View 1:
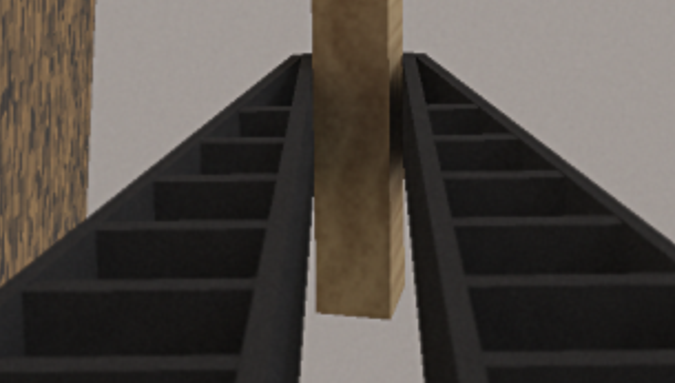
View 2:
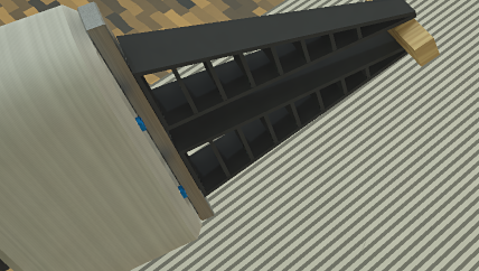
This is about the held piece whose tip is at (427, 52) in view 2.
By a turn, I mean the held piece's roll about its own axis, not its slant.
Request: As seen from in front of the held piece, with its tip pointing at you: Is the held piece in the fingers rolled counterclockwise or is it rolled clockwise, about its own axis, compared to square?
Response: counterclockwise
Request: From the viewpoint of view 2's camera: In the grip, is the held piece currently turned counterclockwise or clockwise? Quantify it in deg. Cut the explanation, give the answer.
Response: 12.5 degrees counterclockwise
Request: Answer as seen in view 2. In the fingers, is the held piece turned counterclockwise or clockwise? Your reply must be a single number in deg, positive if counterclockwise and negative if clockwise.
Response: +12.5
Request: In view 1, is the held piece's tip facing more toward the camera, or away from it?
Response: away
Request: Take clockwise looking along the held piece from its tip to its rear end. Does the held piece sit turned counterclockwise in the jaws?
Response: yes
